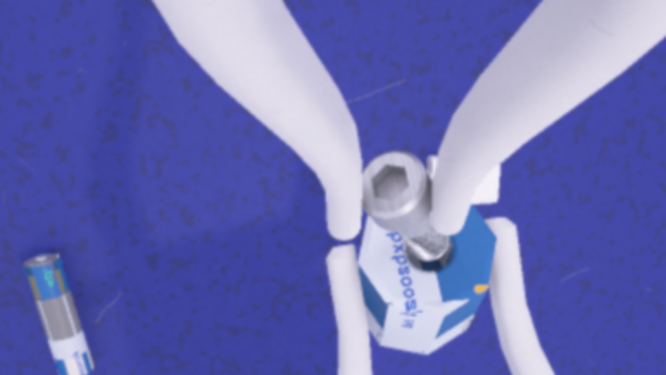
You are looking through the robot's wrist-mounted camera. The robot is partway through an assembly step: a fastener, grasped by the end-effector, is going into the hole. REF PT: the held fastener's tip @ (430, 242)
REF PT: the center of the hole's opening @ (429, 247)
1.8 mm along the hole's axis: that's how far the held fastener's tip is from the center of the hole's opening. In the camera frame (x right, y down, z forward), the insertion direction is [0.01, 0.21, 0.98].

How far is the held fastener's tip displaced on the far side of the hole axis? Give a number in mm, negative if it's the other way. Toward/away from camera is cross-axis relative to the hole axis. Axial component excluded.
0.4
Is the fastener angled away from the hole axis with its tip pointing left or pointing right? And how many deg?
Right, 20 degrees
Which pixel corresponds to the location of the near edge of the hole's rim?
(422, 269)
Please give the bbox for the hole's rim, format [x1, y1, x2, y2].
[405, 225, 452, 270]
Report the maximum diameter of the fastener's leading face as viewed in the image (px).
39 px
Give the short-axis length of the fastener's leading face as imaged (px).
35 px
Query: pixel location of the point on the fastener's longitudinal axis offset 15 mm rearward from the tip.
(410, 212)
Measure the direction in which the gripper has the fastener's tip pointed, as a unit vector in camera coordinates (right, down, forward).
[0.36, 0.21, 0.91]
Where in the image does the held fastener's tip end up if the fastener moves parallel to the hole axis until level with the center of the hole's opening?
(429, 246)
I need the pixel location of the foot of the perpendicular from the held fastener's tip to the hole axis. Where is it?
(430, 244)
